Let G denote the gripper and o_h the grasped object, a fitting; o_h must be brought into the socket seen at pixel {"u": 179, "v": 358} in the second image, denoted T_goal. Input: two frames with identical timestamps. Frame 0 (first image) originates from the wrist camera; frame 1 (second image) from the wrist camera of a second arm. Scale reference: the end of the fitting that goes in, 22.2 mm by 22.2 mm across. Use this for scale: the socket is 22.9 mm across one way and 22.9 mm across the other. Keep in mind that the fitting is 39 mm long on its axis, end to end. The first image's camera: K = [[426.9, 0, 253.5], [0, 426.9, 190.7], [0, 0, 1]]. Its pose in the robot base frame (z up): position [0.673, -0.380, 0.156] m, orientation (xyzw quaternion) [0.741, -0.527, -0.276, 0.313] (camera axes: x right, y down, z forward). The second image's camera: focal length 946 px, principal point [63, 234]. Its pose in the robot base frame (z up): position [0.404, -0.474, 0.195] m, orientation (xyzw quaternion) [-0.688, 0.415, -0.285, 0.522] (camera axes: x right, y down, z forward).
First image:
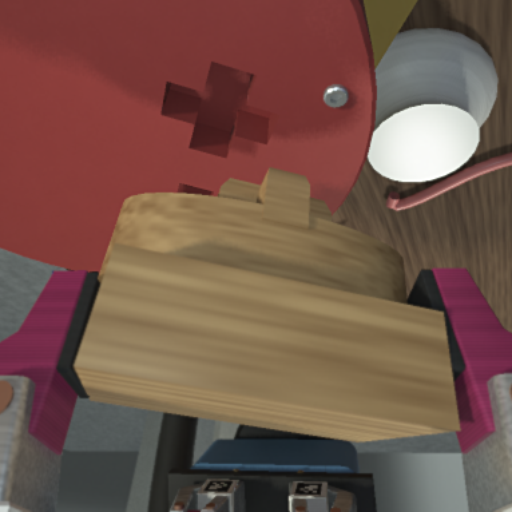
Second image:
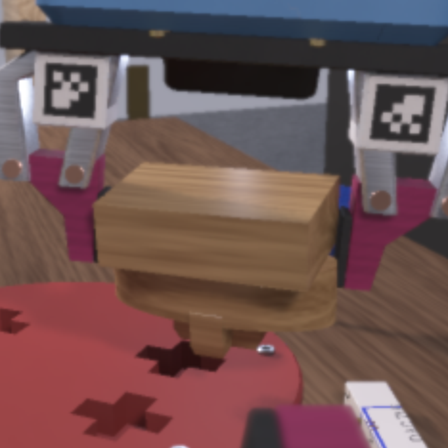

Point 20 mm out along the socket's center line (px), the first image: [204, 189]
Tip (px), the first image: [272, 198]
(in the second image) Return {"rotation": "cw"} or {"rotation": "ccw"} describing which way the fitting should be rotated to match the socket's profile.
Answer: {"rotation": "cw"}
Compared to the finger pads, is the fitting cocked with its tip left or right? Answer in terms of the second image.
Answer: Right
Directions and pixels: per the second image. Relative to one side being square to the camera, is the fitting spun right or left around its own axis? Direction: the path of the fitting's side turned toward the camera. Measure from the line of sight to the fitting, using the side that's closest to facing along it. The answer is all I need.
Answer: Left
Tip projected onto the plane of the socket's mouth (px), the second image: [221, 379]
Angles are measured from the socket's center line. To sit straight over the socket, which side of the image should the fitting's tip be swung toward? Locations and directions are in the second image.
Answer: Left
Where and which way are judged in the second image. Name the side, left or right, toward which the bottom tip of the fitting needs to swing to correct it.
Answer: left
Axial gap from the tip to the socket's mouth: 11.5 mm
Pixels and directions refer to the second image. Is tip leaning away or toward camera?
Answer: away
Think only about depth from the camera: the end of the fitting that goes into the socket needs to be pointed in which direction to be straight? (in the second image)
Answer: Toward the camera
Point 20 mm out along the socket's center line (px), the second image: [179, 287]
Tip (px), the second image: [222, 337]
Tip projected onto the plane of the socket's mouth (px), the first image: [275, 158]
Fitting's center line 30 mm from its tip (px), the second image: [218, 226]
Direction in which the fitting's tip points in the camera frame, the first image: [0.11, -0.82, 0.57]
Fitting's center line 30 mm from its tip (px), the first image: [256, 350]
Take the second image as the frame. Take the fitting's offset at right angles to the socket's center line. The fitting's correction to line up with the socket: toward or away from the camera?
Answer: Away
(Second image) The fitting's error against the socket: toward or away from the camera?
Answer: Toward
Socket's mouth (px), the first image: [219, 115]
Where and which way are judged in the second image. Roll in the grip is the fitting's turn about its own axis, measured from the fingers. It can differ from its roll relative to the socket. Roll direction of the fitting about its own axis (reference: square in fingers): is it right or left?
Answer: Left
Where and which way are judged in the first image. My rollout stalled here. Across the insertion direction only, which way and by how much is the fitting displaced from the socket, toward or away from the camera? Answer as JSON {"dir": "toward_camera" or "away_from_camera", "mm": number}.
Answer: {"dir": "away_from_camera", "mm": 10.1}
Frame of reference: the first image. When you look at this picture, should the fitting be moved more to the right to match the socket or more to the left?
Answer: left
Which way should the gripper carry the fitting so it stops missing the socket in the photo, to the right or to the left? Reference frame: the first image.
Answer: It should carry it to the left.
